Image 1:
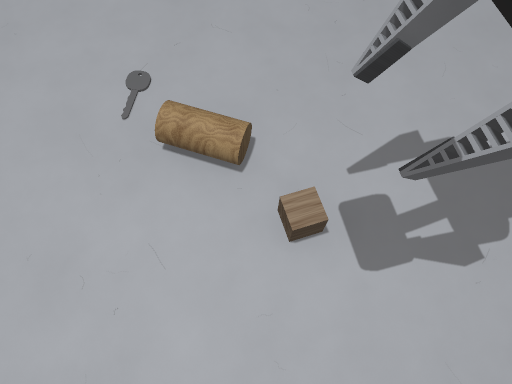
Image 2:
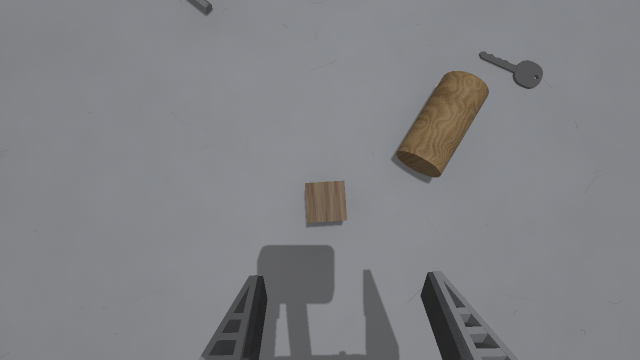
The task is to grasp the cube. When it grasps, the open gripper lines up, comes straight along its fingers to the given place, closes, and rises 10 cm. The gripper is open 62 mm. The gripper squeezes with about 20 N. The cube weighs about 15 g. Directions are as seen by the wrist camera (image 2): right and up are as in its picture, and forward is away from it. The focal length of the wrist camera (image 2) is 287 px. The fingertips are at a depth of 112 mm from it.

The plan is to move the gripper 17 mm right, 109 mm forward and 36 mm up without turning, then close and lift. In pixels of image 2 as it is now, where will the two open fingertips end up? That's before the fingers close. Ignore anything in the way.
[314, 188] and [394, 186]

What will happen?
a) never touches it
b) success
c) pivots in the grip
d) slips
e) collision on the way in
e

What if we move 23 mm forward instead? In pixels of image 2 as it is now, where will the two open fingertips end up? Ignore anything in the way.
[275, 269] and [405, 266]

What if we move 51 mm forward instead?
[282, 253] and [391, 251]
